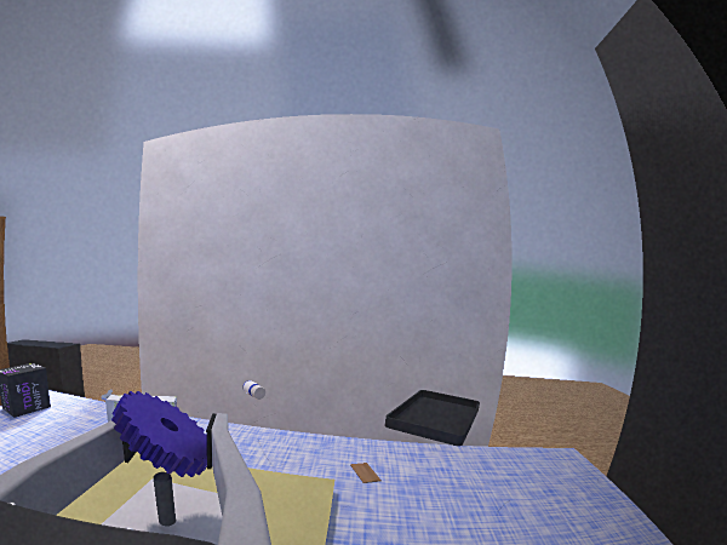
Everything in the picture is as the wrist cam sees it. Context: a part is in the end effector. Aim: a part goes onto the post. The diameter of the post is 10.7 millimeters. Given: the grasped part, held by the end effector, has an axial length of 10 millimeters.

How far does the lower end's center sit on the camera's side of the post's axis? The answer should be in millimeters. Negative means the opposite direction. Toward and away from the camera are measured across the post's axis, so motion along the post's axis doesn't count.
0.9
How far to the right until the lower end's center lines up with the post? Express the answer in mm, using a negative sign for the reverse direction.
-0.8
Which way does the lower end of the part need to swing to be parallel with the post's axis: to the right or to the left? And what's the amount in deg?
33° right
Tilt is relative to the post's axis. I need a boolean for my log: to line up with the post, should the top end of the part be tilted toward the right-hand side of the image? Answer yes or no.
no
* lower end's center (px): [160, 438]
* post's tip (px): [162, 475]
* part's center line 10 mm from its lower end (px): [169, 424]
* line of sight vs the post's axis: 59°
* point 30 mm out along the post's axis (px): [157, 427]
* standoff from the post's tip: 23.8 mm
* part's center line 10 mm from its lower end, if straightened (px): [158, 421]
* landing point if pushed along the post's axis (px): [163, 476]
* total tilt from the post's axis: 34°
